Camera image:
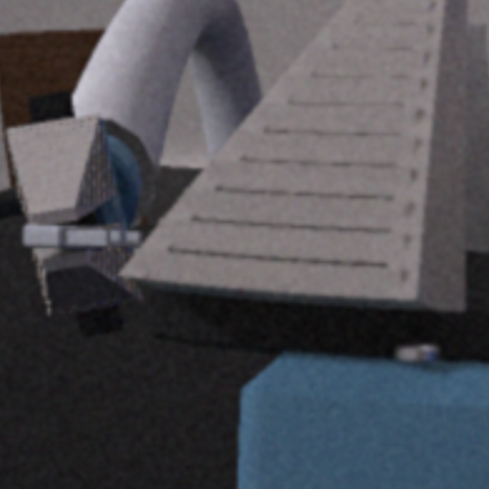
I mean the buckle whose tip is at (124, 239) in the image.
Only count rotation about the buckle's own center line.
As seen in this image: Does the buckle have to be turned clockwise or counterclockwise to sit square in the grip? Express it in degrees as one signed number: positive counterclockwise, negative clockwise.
16

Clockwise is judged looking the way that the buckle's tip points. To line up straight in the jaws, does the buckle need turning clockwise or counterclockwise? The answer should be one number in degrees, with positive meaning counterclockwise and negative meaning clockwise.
-16

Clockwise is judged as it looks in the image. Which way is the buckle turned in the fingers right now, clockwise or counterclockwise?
Clockwise
